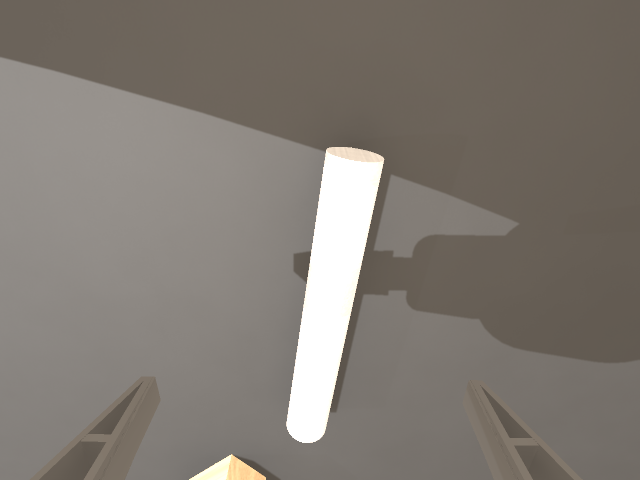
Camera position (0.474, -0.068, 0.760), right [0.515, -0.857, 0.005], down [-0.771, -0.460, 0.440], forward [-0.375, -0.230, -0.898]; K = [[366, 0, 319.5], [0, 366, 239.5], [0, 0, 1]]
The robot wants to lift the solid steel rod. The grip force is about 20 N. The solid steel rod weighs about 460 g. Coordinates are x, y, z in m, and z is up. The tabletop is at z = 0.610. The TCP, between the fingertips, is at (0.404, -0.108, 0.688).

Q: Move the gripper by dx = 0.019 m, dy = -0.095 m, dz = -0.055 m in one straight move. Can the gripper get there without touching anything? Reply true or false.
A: true

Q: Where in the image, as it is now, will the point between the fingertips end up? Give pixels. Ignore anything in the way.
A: (518, 341)

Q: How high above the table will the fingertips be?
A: 0.022 m

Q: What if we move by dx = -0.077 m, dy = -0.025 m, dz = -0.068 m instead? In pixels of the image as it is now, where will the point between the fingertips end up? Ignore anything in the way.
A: (281, 392)

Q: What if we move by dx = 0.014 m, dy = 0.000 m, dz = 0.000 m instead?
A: (339, 358)

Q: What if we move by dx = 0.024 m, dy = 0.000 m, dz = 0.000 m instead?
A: (361, 331)

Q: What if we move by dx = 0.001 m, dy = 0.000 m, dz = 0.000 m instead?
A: (315, 387)

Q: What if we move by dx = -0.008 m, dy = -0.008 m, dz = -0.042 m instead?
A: (321, 324)

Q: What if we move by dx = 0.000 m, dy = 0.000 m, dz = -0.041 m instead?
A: (314, 302)

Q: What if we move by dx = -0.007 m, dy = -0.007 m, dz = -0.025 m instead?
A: (319, 350)

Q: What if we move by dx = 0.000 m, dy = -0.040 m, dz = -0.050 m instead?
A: (395, 328)
